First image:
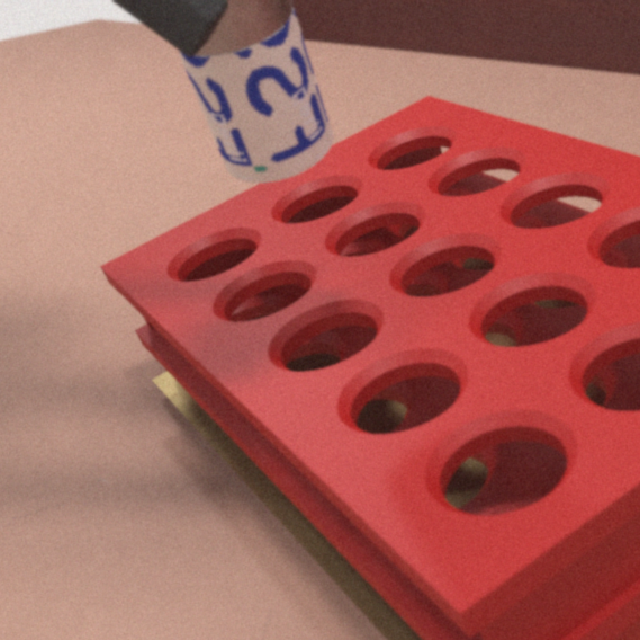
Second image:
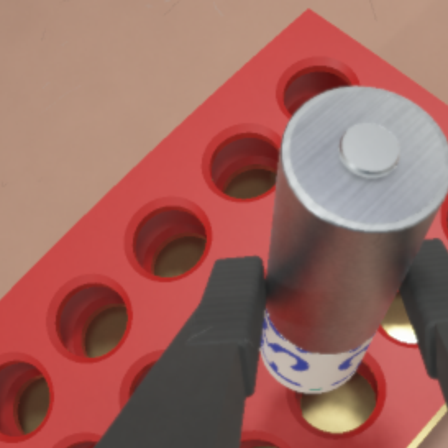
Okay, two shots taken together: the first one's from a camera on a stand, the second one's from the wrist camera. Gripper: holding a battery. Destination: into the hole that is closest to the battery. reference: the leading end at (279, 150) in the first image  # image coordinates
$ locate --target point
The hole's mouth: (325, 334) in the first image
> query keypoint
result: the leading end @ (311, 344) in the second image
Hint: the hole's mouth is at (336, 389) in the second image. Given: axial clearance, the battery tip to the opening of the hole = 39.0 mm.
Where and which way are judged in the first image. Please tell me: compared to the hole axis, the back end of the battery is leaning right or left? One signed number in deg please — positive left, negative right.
-1
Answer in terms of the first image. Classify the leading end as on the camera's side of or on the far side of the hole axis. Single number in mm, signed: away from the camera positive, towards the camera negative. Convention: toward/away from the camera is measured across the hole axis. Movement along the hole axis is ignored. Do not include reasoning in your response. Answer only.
+1.9
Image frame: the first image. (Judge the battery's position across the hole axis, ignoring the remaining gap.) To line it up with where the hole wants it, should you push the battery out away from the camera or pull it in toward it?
Pull in
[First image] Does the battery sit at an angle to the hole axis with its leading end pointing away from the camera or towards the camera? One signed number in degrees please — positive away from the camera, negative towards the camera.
+11
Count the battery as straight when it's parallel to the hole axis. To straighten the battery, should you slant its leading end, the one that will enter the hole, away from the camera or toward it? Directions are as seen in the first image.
toward
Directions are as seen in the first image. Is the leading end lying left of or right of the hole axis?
right
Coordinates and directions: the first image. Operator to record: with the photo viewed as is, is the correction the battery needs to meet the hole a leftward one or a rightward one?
Leftward
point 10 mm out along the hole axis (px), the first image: (309, 293)
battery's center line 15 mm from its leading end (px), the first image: (253, 78)
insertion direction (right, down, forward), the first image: [0.26, 0.77, 0.58]
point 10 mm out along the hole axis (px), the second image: (335, 383)
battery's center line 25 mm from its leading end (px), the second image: (325, 297)
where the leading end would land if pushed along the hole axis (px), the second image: (319, 377)
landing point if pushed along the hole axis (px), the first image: (346, 321)
